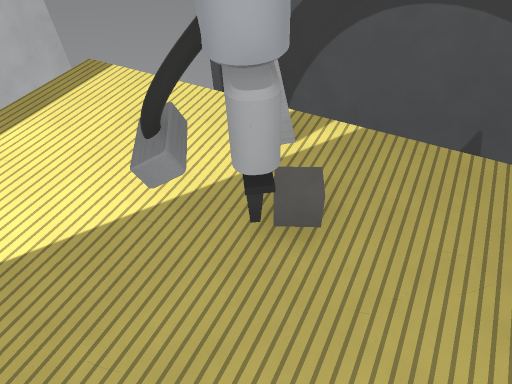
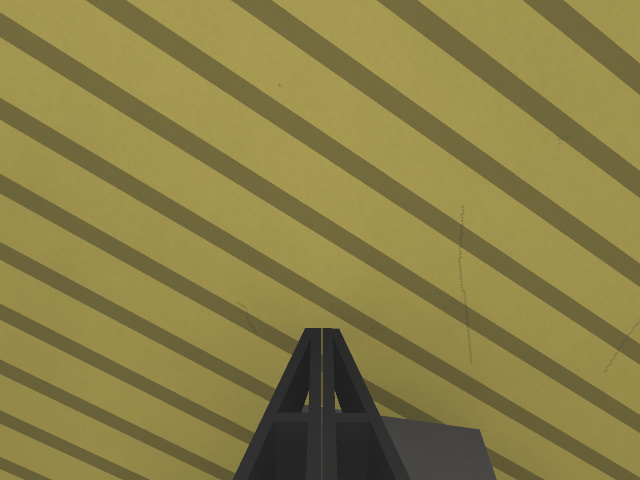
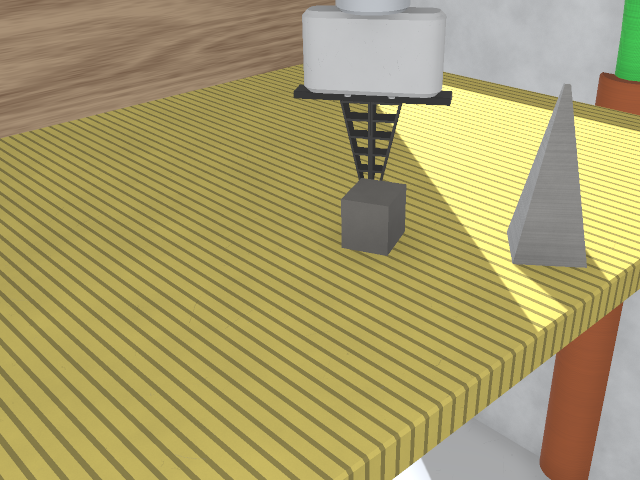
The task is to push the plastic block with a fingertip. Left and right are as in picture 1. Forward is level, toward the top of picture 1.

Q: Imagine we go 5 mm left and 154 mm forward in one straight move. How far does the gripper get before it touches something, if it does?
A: About 110 mm
